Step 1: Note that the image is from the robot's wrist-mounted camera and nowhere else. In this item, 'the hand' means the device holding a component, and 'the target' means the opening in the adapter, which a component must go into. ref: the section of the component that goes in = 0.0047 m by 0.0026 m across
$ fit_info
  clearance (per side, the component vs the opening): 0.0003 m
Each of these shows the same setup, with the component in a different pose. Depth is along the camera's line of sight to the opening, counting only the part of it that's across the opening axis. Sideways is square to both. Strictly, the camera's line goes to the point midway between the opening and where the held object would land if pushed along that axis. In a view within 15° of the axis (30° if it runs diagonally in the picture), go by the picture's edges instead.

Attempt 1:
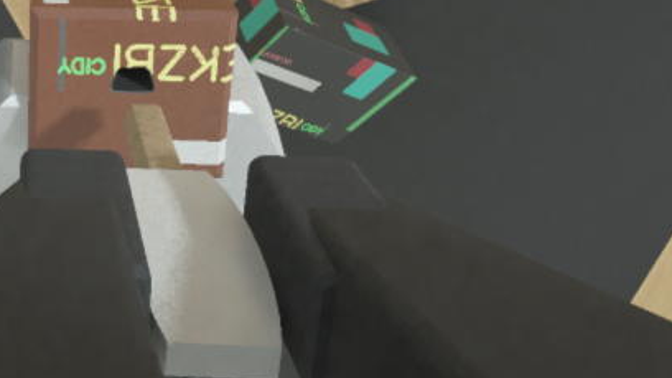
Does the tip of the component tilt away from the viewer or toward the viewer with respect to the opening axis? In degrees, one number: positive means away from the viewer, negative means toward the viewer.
0
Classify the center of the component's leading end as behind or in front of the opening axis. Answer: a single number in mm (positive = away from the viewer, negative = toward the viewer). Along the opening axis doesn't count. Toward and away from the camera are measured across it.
0
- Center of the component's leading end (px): [144, 114]
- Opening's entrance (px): [133, 80]
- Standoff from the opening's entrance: 10 mm

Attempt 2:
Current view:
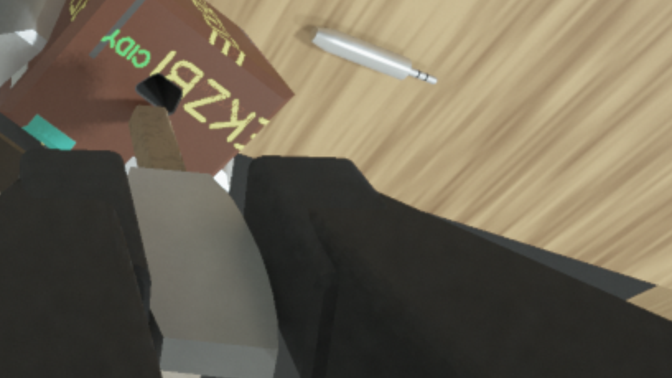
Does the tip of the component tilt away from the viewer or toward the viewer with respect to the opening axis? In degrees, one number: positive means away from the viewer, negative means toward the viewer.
1
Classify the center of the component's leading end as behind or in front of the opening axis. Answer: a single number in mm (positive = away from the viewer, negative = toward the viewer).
1
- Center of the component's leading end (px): [149, 116]
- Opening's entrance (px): [161, 92]
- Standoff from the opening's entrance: 2 mm
